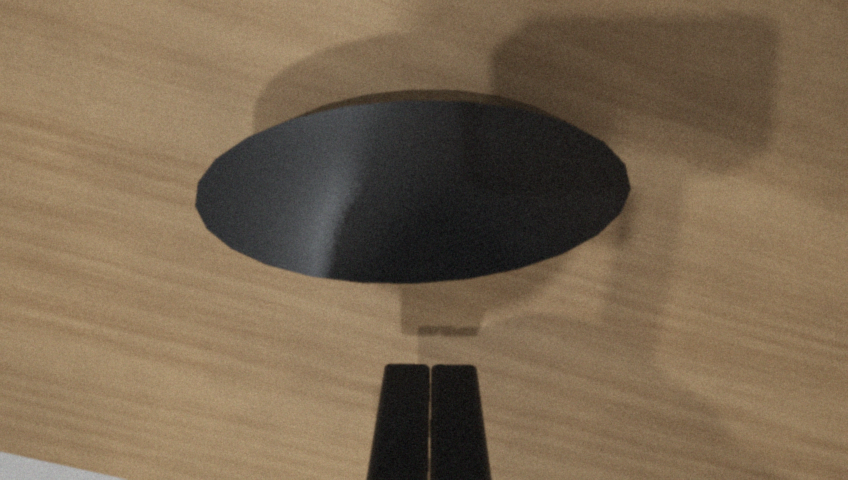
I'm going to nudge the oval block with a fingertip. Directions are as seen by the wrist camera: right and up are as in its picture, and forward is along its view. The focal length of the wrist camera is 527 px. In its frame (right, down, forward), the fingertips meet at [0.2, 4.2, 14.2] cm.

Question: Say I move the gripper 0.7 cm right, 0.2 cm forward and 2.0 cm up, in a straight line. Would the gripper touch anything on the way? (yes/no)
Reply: no
